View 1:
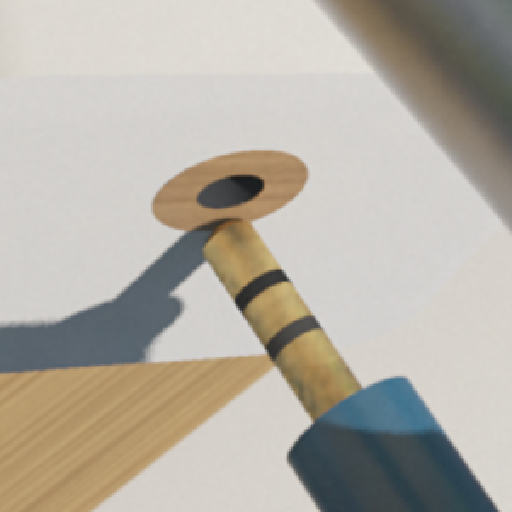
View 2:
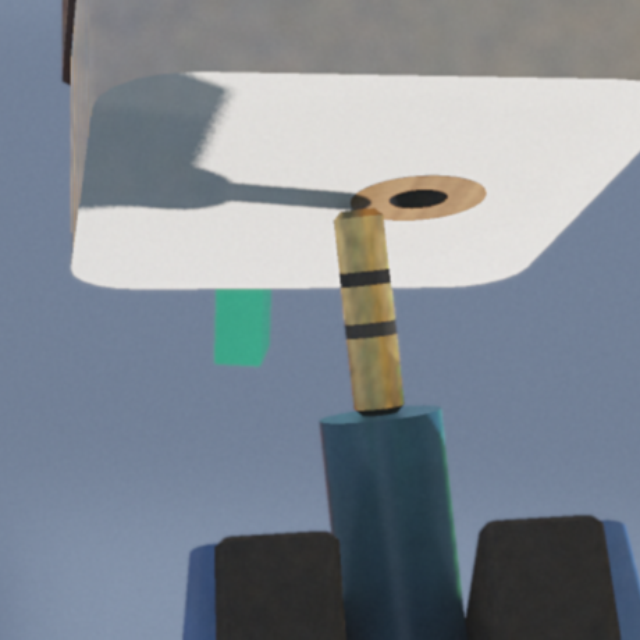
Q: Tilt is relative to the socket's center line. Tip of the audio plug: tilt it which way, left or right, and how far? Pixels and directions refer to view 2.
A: 2° to the right
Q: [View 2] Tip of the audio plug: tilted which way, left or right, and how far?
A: 2° to the left
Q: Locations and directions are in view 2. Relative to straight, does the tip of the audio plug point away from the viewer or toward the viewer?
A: toward
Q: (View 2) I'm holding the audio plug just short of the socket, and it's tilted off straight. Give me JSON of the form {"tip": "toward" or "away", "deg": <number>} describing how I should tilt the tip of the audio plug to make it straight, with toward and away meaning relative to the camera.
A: {"tip": "away", "deg": 18}
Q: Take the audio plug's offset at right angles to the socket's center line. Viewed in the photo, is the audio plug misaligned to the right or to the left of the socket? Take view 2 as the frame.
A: Left
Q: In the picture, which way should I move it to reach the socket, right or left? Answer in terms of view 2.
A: right
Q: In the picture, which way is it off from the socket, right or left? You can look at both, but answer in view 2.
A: left
